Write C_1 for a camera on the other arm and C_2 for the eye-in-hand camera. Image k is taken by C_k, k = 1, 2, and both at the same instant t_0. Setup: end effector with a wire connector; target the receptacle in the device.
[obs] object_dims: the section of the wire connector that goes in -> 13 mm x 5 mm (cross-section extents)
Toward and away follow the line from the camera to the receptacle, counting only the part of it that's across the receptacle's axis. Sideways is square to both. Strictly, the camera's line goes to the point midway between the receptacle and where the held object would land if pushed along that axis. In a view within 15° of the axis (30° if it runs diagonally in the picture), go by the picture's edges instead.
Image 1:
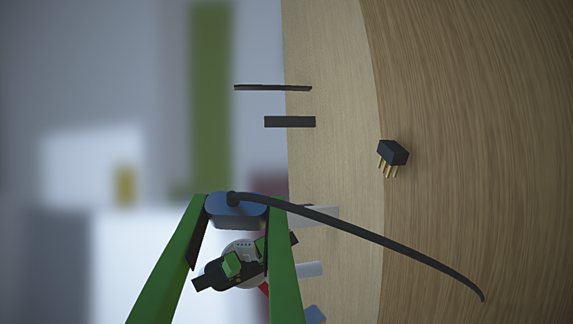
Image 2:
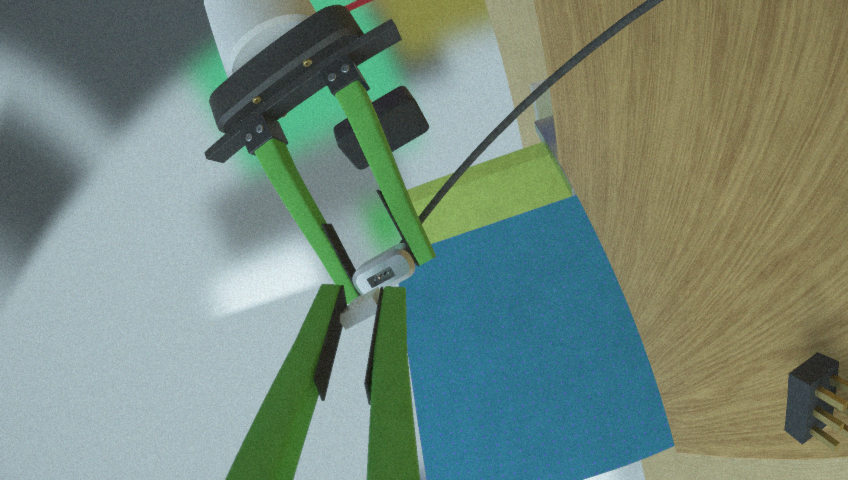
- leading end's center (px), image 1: x=243, y=244
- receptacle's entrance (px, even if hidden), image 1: x=237, y=219
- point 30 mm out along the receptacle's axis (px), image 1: x=244, y=245
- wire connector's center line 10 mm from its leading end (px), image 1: x=246, y=251
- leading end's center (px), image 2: x=367, y=299
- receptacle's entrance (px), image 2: x=380, y=277
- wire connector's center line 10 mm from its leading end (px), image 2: x=362, y=307
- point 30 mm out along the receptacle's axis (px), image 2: x=367, y=299
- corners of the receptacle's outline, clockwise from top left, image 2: x=366, y=279, x=390, y=266, x=395, y=275, x=372, y=288
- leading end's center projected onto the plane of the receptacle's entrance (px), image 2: x=380, y=277
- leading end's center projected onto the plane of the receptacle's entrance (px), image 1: x=237, y=219
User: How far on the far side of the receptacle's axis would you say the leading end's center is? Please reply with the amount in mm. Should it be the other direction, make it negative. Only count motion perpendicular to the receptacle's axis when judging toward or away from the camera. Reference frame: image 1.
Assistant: 0
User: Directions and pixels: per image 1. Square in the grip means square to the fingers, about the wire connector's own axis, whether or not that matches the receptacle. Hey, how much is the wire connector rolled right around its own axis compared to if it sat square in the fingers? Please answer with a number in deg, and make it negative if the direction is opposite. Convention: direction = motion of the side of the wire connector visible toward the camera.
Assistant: -31
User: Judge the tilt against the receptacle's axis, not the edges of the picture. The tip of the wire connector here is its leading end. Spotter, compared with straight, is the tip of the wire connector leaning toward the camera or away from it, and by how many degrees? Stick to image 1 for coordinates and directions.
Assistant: Away from the camera, 4°
